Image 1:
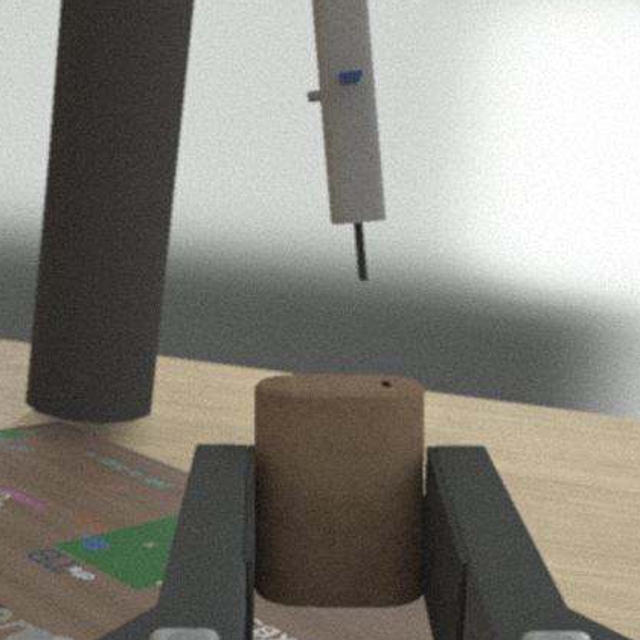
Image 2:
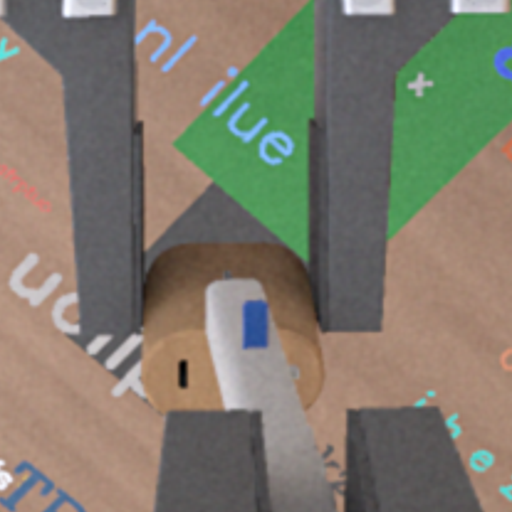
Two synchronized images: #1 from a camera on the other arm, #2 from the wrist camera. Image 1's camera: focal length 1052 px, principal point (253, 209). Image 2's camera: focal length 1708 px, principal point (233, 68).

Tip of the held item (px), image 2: (227, 285)
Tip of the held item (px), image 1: (362, 279)
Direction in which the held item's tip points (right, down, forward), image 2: [-0.12, -0.29, 0.95]

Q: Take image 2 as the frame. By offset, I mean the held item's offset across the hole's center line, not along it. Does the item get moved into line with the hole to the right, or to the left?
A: left

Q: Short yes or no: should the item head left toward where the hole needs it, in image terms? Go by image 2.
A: Yes

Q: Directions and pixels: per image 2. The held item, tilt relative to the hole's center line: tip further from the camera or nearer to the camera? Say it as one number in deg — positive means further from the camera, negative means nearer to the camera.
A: 0
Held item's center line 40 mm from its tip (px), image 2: (278, 463)
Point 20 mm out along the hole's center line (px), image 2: (183, 454)
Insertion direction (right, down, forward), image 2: [-0.03, -0.29, 0.96]

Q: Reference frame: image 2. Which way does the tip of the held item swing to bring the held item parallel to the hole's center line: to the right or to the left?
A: Right

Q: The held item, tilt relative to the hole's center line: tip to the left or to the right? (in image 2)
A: Left
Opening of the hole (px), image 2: (183, 374)
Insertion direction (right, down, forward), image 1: [0.00, 1.00, 0.04]
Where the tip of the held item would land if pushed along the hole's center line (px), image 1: (362, 417)
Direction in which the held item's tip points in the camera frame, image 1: [0.09, 1.00, 0.03]
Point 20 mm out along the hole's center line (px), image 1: (387, 239)

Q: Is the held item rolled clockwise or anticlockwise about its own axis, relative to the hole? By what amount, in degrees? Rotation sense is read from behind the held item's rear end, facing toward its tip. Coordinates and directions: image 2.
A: 0 degrees
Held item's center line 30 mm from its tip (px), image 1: (341, 26)
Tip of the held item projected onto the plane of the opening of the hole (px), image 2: (223, 230)

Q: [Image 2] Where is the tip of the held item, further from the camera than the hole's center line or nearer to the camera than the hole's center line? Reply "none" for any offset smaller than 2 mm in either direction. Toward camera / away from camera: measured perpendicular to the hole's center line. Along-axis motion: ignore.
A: Nearer

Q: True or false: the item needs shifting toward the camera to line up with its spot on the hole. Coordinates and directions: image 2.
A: False
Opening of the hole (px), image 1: (386, 384)
